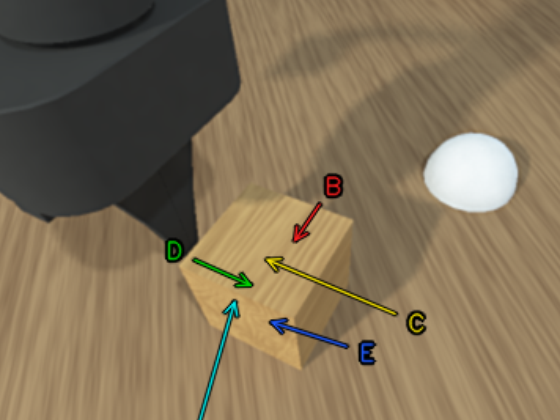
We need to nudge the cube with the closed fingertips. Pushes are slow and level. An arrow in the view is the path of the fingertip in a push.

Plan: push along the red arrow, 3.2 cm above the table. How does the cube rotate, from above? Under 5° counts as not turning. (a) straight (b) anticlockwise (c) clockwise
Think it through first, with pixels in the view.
The push goes from (319, 204) to (295, 240).
In the view, it goes mostly down.
The center of mass is at (275, 276). Projected to the push's height, it's at (274, 270).
The push's line passes through the center of mass.
Pushing down, through the center of mass, slides it with almost no turn.
Answer: a
